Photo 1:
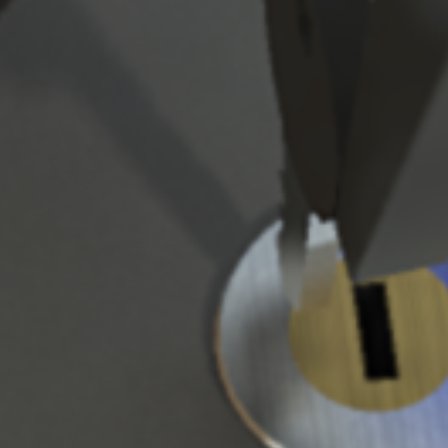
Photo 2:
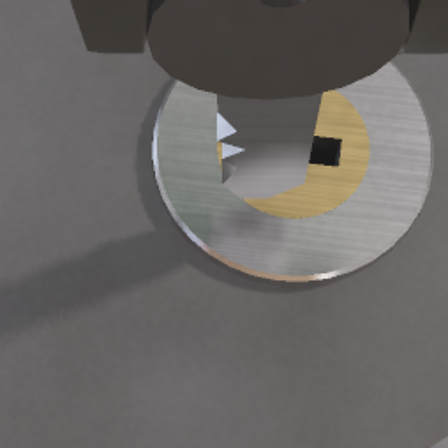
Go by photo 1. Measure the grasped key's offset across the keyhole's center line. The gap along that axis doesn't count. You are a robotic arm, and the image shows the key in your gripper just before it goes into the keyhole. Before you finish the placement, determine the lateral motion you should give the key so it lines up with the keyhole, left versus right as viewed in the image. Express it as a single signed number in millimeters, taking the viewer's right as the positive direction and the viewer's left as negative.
+7.0 mm

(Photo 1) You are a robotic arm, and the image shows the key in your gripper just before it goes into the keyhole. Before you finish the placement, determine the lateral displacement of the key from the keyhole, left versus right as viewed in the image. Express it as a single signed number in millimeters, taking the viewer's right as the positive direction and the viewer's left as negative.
-7.0 mm

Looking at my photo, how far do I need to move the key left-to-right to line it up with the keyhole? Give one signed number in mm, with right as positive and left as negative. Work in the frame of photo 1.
+7.0 mm

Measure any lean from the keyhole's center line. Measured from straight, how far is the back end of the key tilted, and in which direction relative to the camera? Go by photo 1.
2°, away from the camera

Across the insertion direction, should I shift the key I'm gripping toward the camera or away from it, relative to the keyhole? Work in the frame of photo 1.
I should shift it toward the camera.

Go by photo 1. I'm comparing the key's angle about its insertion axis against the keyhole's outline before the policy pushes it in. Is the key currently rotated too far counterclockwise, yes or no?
Yes.
